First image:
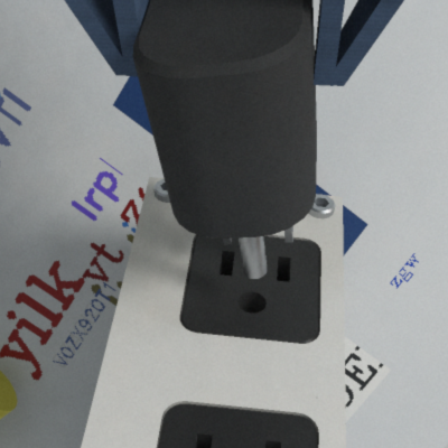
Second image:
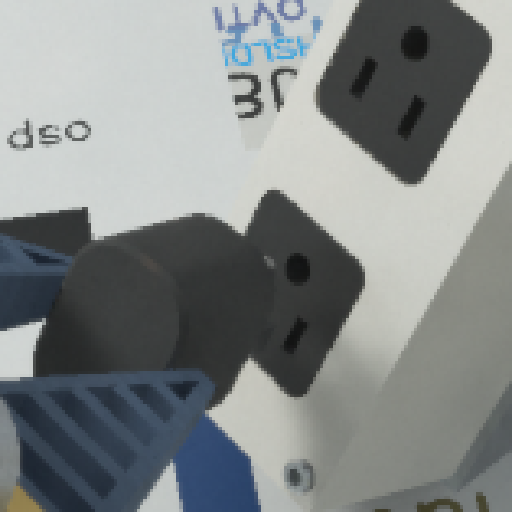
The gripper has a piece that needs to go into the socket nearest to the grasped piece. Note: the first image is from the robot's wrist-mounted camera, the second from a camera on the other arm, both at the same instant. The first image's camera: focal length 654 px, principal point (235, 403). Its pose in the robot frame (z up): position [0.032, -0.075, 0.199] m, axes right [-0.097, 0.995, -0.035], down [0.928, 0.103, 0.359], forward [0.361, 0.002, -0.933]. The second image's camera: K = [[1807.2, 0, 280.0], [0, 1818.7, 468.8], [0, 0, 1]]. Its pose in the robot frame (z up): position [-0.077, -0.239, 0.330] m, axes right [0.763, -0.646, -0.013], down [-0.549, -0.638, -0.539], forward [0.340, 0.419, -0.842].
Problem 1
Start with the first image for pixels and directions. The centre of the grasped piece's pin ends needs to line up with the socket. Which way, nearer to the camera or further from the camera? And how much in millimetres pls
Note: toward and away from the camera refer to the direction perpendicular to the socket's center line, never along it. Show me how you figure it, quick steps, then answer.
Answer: The first image: tip at (257, 251), socket at (253, 282)
The second image: tip at (253, 294), socket at (284, 294)
Let g be the gap along the axis, d the offset away from the first image's camera, and s the offset to the right in the first image
s ≈ 0.0 mm
In the first image it looks 6.2 mm out along the axis: 0.71 g + 0.71 d = 6.2
In the second image it looks -0.7 mm across the axis (down is positive): 0.73 d - 0.68 s = -0.7
Solving: g = 9.7 mm, d = -1.0 mm
=> 1.0 mm further
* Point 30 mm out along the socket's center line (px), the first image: (267, 163)
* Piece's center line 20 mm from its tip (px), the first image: (246, 168)
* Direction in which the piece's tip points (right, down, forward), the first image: [0.13, 0.56, 0.82]
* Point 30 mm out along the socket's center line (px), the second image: (177, 307)
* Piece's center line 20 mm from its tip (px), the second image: (195, 314)
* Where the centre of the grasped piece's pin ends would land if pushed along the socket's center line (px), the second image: (286, 290)
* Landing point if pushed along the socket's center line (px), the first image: (253, 285)
